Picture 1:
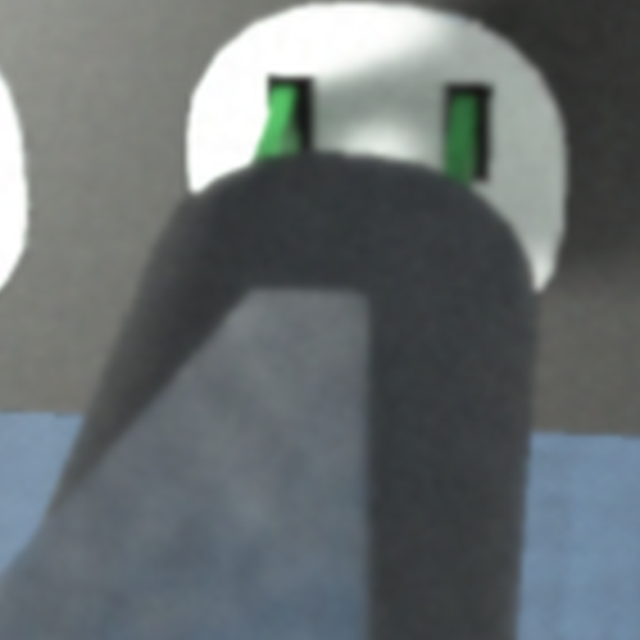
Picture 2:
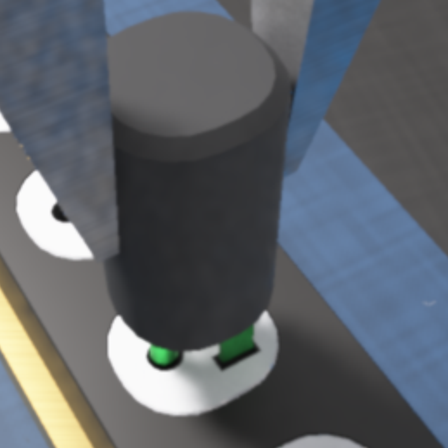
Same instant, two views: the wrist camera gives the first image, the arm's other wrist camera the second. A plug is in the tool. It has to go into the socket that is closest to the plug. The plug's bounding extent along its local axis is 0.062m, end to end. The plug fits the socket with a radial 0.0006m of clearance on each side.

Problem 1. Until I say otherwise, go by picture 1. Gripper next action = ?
It's lined up and straight, so guide it straight in.
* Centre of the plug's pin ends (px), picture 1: (375, 190)
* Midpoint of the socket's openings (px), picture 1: (378, 189)
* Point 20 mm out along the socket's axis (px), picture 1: (342, 347)
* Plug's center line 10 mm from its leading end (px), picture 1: (358, 264)
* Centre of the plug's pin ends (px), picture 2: (192, 339)
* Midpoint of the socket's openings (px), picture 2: (193, 340)
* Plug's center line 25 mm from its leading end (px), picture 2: (189, 253)
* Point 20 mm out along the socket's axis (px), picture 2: (190, 274)
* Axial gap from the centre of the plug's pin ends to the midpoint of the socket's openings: 0 mm
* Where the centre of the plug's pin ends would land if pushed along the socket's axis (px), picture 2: (192, 339)
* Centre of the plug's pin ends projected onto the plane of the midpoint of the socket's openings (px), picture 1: (375, 189)
